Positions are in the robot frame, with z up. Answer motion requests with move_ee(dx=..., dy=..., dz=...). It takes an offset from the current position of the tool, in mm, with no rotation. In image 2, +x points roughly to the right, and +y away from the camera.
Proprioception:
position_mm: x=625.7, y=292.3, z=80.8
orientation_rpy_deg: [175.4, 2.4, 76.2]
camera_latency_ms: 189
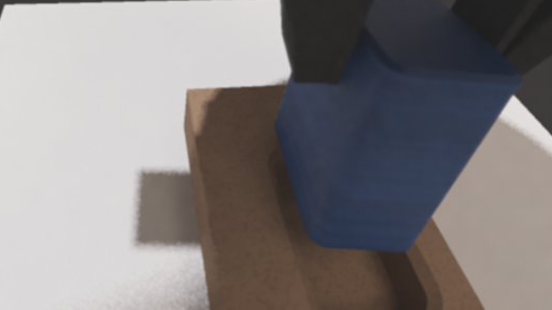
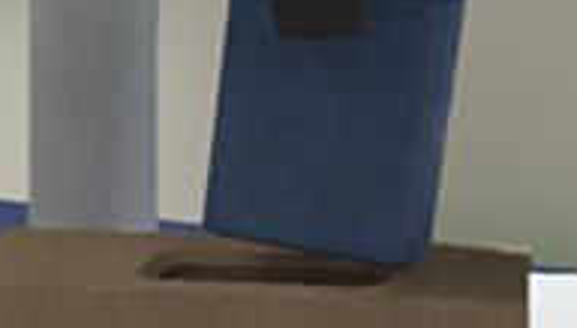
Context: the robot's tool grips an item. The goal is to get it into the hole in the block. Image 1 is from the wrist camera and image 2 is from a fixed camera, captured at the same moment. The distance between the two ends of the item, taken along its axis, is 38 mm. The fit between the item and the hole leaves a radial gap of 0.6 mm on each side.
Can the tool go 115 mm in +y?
move_ee(dx=0.0, dy=115.0, dz=0.0)
